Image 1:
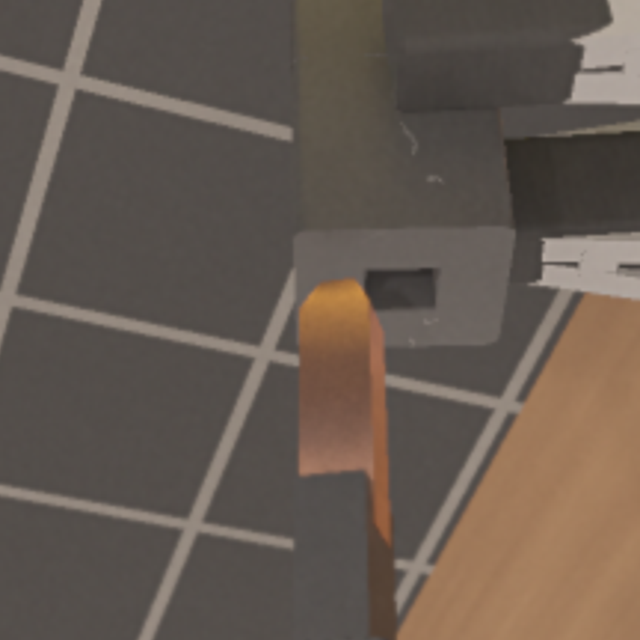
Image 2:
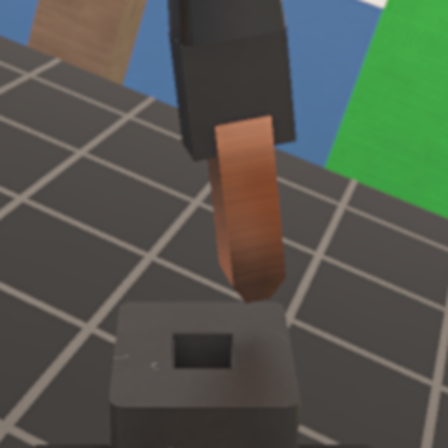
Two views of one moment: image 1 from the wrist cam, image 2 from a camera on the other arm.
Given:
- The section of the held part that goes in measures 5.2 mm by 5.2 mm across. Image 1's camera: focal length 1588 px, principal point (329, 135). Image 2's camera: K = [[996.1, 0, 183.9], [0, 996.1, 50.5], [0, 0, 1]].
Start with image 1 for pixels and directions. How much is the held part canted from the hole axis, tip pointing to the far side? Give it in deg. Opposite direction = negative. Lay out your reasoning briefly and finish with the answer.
If it were straight, the held part would be seen about 57° from end-on
It's seen about 63° from end-on
Its back end leans 63 - 57 = 6° to the far side, so its tip points to the near side
Final answer: -6
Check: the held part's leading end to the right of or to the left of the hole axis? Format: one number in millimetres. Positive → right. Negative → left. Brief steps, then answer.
Tip at (341, 287), hole at (401, 290)
Gap along the axis ≈ 2.9 mm
Pushed straight in, it lands at (340, 254)
Its miss has a component of 59.0 px left
Scale that way ≈ 13.03 px/mm
Offset = 59.0 / 13.03 = 4.5 mm
Final answer: -4.5
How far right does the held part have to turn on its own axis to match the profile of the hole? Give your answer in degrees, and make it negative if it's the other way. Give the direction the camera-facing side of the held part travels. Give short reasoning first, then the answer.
Across its tip, its midline runs from (324, 289) to (357, 285)
Matched to the hole, that would run from (324, 287) to (358, 287)
So it's rolled about 13° left
Final answer: 13
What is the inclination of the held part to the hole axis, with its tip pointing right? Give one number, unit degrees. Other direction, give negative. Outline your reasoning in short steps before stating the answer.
Tip at (341, 287)
20 mm back along its center line: (346, 553)
If it were straight, that would be at (350, 540)
The difference has a component of 5.8 px left
At about 14.92 px/mm, that's 5.8 / 14.92 = 0.4 mm
Its back end leans asin(0.4 / 20) = 1° that way, so its tip points right
Final answer: 1
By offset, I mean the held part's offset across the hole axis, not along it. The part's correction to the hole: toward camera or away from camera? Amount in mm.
Away from camera, 5.3 mm.
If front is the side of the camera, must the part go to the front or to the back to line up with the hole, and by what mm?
To the back, 5.3 mm.
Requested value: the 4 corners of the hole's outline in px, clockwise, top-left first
(365, 270), (439, 269), (435, 309), (364, 311)
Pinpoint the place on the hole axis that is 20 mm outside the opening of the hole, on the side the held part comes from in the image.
(416, 531)
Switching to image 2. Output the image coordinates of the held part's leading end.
(254, 294)
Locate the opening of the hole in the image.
(203, 349)
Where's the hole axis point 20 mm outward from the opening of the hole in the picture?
(204, 152)
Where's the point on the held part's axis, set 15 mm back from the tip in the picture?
(239, 152)
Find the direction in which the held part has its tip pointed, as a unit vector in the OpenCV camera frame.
[0.11, 0.95, 0.29]
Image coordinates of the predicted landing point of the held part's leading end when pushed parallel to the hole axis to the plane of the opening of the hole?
(254, 321)
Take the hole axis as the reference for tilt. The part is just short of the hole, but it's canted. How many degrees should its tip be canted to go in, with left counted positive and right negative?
+7°
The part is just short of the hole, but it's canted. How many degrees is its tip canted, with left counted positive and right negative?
-7°
